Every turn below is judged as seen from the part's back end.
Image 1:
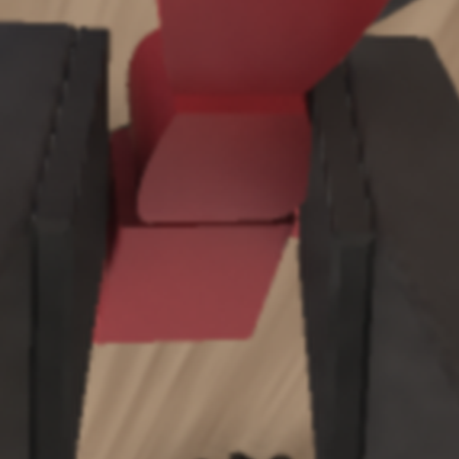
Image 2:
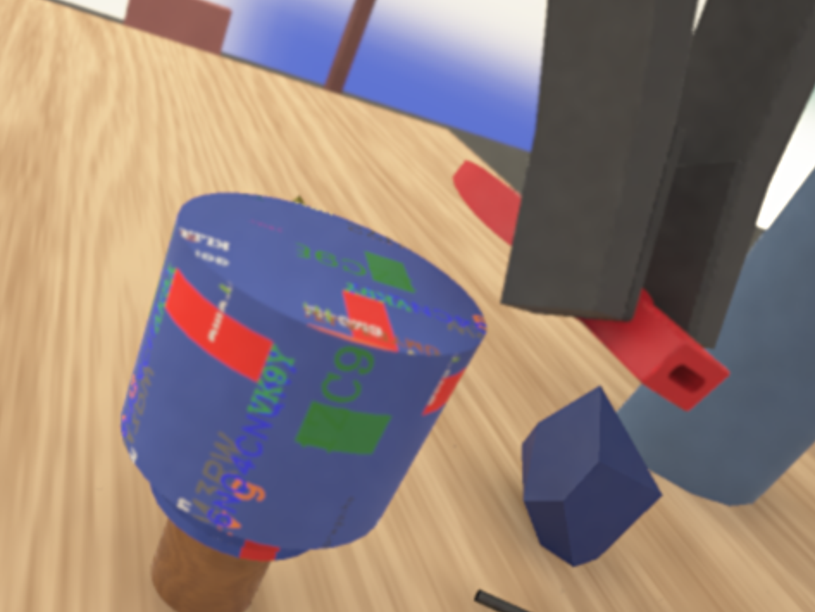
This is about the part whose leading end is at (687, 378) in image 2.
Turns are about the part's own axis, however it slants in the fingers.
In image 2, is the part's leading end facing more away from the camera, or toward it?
Toward

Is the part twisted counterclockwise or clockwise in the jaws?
Counterclockwise
